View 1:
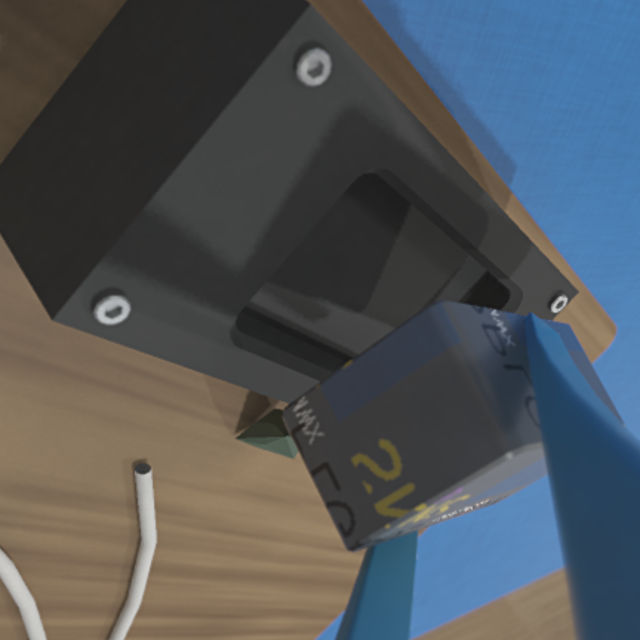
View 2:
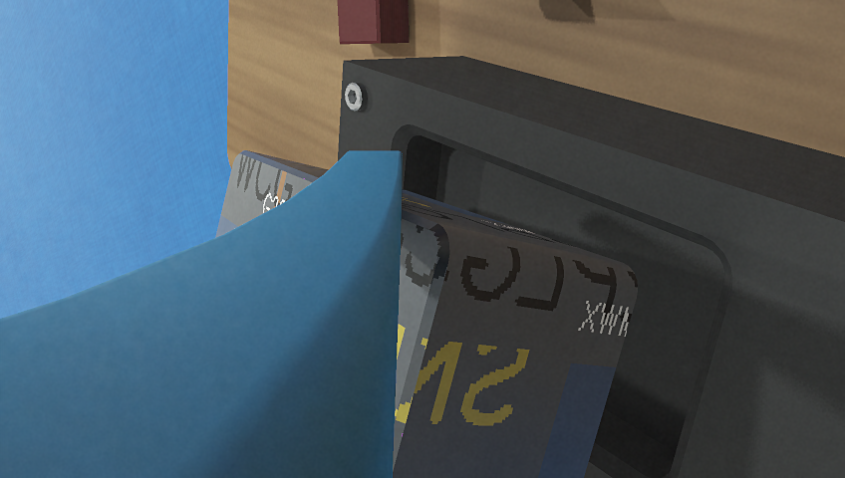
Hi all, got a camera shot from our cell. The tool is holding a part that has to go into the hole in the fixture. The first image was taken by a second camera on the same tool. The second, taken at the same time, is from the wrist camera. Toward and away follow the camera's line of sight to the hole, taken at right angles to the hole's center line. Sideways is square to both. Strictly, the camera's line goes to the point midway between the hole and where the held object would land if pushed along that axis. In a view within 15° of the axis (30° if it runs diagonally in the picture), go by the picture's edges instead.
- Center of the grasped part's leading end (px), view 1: (442, 362)
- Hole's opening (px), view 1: (398, 314)
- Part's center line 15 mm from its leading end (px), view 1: (480, 433)
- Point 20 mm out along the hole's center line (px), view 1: (457, 380)
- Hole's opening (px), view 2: (513, 292)
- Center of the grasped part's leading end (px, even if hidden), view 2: (448, 336)
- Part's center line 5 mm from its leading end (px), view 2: (418, 333)
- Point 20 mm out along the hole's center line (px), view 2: (416, 325)
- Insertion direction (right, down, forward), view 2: [0.74, -0.19, 0.64]
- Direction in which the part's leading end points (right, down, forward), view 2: [0.82, 0.16, 0.55]
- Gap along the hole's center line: 17.0 mm
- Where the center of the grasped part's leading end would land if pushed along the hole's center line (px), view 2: (529, 306)
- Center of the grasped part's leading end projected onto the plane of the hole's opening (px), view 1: (392, 305)
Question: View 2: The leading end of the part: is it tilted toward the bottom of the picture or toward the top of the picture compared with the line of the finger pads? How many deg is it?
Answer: Down, 18°
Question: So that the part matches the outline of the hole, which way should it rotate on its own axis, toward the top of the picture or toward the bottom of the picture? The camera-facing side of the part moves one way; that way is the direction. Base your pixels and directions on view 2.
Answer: Down
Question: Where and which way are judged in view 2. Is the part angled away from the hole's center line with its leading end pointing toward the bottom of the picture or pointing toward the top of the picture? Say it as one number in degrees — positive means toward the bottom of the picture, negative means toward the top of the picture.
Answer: 21
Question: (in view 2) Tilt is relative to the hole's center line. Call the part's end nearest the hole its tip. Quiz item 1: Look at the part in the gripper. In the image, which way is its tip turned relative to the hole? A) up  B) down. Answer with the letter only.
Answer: B
